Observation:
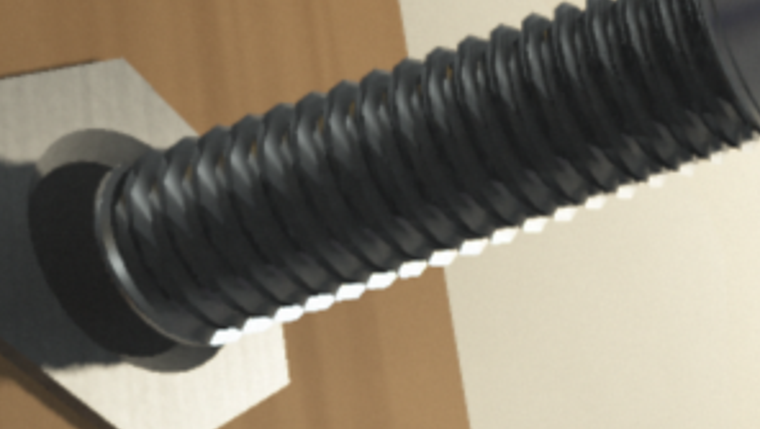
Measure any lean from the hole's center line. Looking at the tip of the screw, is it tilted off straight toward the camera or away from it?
Toward

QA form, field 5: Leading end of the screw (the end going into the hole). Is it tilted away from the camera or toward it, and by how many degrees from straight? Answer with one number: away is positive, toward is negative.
-2°

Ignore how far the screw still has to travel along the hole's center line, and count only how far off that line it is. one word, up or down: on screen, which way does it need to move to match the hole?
up

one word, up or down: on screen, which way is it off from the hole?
down
